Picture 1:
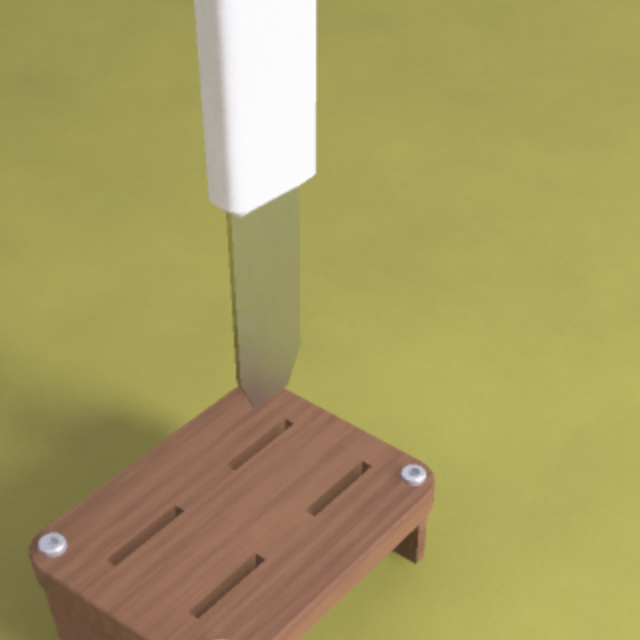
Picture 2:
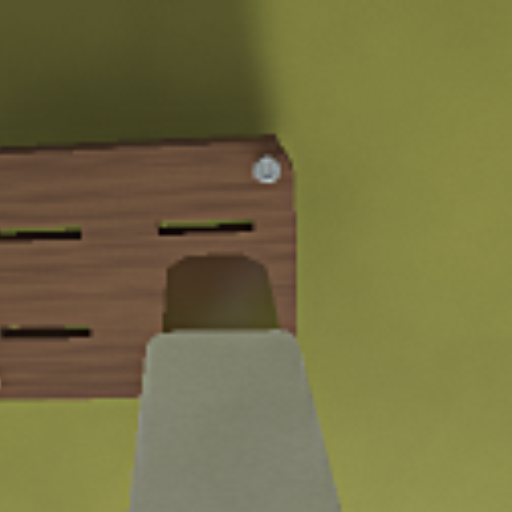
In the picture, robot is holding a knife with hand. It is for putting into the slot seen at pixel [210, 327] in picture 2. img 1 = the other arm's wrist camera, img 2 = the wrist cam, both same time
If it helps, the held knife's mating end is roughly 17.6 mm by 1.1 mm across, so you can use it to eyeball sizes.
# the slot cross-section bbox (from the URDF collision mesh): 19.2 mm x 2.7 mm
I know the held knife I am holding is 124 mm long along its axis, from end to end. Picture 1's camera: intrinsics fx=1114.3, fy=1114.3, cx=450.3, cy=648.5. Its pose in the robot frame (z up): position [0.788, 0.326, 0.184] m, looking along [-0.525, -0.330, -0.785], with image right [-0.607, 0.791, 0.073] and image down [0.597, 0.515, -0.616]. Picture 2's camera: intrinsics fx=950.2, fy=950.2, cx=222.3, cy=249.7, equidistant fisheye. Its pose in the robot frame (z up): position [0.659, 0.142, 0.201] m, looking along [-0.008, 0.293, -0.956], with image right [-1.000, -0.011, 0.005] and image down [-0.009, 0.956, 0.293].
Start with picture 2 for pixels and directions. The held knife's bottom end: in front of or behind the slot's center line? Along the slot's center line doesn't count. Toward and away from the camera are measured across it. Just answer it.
In front

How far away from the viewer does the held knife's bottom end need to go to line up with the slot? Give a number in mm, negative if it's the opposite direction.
19.4

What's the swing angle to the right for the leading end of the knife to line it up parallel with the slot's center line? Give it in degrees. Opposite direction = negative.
1
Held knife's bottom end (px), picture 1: [270, 395]
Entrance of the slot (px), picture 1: [339, 487]
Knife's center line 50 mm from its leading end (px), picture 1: [262, 161]
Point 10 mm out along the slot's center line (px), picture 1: [338, 451]
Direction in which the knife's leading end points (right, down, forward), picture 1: [-0.10, 0.62, 0.78]
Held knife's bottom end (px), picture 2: [215, 256]
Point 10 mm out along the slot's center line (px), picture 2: [210, 346]
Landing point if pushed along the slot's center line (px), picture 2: [215, 236]
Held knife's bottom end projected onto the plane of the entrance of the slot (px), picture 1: [273, 443]

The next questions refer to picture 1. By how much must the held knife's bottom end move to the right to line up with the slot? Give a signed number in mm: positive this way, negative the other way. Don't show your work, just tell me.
13.4

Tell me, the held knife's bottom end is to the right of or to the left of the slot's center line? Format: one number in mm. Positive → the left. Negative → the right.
13.4
